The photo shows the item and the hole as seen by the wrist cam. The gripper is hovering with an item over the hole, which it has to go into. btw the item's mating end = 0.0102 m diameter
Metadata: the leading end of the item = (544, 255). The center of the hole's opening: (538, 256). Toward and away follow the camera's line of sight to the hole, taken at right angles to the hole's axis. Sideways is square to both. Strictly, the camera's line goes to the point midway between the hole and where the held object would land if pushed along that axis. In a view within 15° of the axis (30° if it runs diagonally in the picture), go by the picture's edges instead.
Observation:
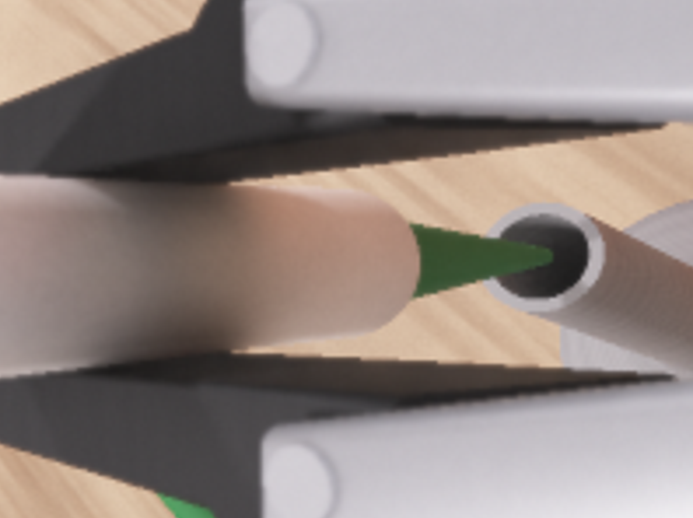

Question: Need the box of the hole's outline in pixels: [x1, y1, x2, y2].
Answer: [490, 214, 589, 299]
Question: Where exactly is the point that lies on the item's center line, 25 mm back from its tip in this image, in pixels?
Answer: (461, 259)
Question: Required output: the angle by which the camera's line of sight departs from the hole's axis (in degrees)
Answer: 24
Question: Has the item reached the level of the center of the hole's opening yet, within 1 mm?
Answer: yes
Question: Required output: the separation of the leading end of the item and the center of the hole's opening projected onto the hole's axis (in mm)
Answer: 0.4
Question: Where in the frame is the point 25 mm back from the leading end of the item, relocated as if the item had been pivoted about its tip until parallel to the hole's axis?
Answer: (449, 215)
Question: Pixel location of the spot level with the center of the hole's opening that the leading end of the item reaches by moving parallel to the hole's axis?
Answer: (545, 256)
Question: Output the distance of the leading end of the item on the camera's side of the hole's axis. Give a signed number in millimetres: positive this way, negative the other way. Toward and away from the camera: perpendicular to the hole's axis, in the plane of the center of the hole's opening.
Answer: 0.6
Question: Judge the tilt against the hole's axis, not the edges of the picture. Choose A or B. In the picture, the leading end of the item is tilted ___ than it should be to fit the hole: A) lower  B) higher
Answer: B
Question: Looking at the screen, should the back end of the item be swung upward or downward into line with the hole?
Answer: upward
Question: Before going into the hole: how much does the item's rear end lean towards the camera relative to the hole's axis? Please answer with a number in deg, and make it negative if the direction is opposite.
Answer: 8
